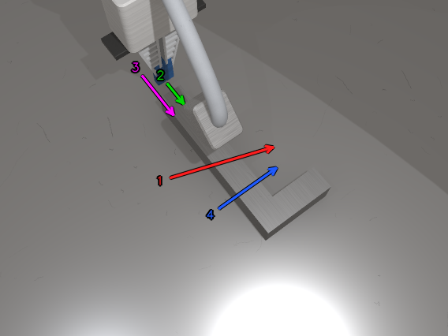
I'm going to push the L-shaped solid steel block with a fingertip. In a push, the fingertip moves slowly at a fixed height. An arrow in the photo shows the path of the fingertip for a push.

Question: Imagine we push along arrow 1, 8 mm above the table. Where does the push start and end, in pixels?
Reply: From (170, 177) to (272, 147)

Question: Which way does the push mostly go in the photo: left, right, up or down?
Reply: right

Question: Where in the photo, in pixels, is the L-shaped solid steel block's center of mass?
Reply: (238, 168)

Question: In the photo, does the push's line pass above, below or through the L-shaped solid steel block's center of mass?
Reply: Above it

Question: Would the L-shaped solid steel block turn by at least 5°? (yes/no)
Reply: yes
